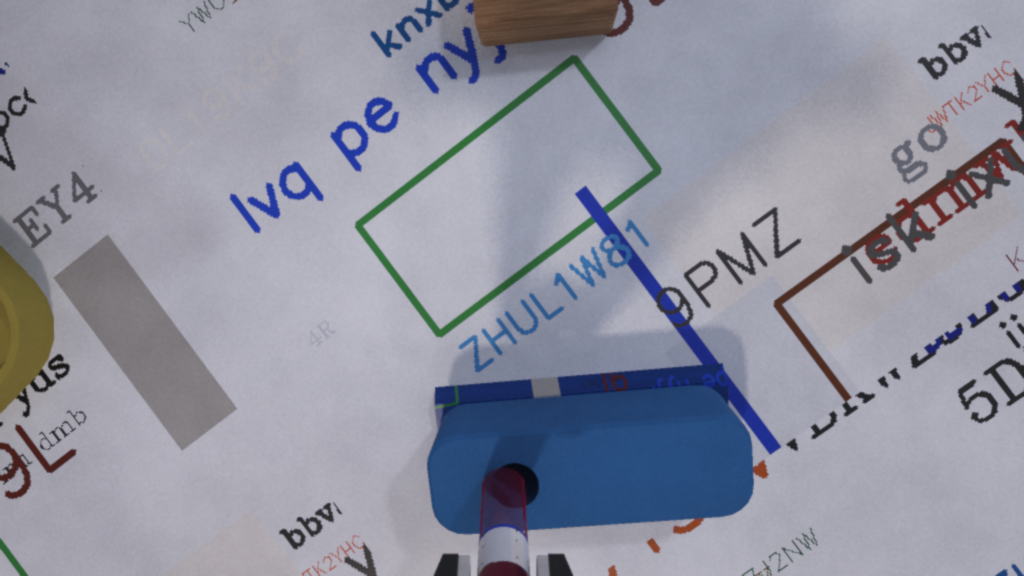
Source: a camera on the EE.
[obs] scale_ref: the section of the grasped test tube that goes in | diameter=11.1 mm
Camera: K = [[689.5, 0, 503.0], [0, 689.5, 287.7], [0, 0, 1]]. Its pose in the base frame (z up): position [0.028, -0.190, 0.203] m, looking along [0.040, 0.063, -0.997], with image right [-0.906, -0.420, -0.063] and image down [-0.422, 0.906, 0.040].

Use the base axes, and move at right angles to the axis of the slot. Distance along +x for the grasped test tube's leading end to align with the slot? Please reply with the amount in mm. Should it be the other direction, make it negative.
-2.9

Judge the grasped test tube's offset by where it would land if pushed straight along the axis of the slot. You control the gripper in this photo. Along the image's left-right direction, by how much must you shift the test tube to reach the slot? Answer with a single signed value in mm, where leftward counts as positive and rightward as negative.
-3.0 mm

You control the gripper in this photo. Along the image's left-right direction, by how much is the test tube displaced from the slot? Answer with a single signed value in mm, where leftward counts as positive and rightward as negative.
+3.0 mm

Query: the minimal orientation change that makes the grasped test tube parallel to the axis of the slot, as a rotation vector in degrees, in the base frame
[3, 5, 0]

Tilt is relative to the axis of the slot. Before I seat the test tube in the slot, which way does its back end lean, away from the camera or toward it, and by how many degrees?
Away from the camera, by 5 degrees.

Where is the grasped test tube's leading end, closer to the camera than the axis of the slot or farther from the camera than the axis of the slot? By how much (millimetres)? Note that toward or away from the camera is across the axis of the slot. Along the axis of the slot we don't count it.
0.3 mm closer

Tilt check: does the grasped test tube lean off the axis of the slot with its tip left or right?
left

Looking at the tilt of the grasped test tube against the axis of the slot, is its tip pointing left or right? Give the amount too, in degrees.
3 degrees left

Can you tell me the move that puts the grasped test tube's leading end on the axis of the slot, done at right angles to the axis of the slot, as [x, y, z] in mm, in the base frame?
[-2.9, -0.8, -0.1]

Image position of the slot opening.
(515, 485)

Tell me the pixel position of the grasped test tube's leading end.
(503, 484)

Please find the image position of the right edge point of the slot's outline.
(539, 488)

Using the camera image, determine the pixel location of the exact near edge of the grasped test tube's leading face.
(505, 467)

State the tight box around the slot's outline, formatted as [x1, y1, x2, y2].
[491, 463, 539, 508]

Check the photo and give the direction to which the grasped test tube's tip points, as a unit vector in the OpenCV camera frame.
[0.00, -0.26, 0.97]

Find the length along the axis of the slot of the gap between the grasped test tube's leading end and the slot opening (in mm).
0.7

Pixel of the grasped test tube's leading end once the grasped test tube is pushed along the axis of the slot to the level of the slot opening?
(503, 483)

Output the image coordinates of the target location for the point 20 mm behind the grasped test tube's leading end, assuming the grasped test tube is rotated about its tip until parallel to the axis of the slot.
(499, 523)

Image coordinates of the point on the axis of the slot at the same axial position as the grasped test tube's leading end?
(514, 486)
